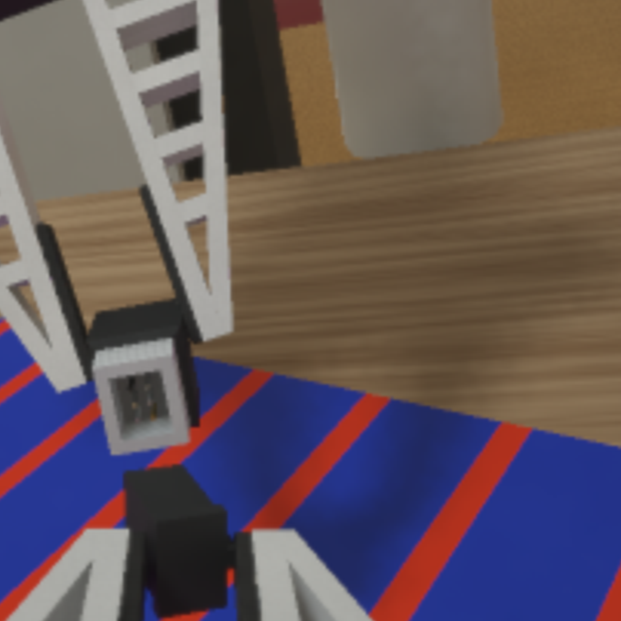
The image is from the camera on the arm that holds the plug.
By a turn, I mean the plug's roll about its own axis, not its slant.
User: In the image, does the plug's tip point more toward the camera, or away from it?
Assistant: away
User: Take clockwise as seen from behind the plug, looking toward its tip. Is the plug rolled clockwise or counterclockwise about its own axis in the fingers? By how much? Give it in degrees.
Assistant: counterclockwise, 0.6°
